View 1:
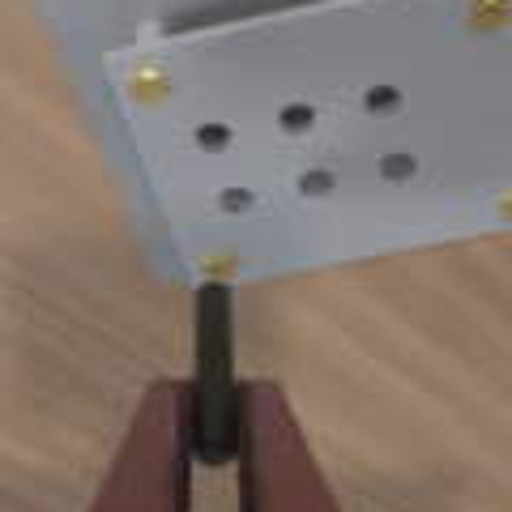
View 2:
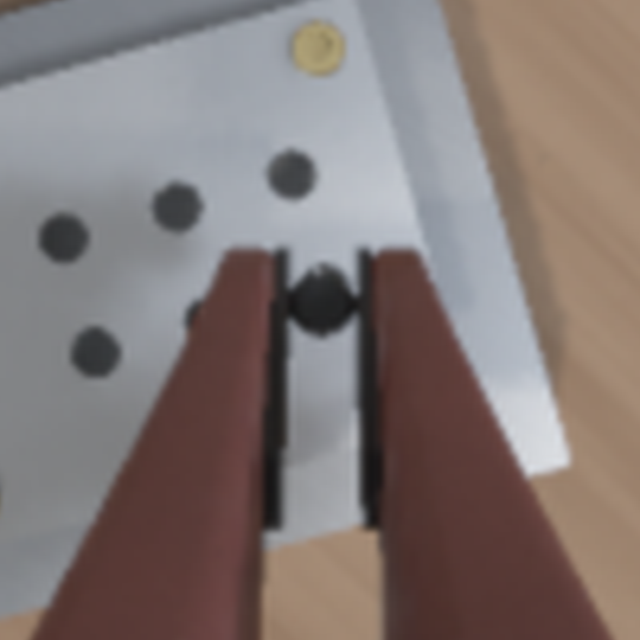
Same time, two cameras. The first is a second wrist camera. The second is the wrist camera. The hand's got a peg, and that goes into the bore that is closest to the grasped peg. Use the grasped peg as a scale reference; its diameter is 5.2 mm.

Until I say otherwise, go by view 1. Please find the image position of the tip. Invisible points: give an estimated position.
(214, 291)

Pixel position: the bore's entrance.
(213, 137)

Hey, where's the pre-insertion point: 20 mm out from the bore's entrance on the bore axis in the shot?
(213, 225)

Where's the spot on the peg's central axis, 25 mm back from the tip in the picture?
(215, 440)

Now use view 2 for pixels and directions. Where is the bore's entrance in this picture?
(324, 289)

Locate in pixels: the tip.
(323, 297)

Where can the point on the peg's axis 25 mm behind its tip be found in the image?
(322, 303)

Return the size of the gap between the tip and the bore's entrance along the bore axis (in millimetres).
33.2 mm

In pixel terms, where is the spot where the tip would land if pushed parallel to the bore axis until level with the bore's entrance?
(323, 290)

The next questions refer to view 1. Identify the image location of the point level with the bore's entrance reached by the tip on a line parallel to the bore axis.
(214, 137)

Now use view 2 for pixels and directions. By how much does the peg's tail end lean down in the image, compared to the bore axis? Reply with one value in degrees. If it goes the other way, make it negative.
0
